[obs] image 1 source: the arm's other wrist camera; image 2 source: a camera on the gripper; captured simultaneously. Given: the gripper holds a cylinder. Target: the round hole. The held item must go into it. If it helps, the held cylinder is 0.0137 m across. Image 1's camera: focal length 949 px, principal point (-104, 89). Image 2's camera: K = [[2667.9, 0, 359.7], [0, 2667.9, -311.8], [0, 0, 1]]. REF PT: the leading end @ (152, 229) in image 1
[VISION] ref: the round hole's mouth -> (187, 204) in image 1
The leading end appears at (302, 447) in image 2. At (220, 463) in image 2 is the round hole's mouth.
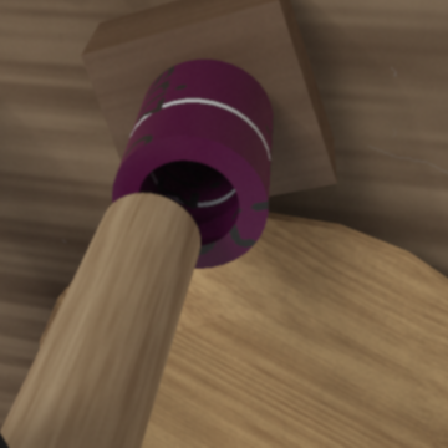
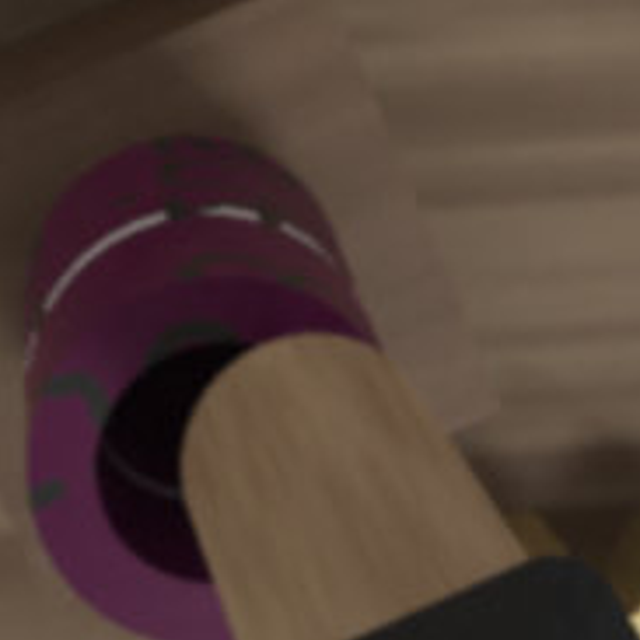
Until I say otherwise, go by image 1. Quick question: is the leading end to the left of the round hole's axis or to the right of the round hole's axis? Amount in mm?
Left, 4 mm
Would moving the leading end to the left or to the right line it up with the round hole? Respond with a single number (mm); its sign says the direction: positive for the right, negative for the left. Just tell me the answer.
4
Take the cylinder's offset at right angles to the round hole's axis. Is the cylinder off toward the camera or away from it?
away
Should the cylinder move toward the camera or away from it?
toward
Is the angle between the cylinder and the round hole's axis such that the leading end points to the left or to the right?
Right
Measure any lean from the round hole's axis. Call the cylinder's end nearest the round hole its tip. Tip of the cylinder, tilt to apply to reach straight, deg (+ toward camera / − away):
-2°
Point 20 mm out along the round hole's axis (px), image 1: (171, 280)
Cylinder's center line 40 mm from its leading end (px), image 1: (79, 419)
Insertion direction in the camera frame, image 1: [0.36, -0.37, 0.85]
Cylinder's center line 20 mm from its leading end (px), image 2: (374, 591)
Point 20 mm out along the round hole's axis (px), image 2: (251, 617)
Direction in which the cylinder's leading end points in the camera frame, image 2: [-0.19, -0.06, 0.98]
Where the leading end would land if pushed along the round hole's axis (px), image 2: (294, 418)
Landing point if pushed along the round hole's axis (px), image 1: (156, 214)
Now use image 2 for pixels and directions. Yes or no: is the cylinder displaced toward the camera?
Yes
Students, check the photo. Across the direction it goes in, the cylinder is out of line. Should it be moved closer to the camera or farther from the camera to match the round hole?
Farther
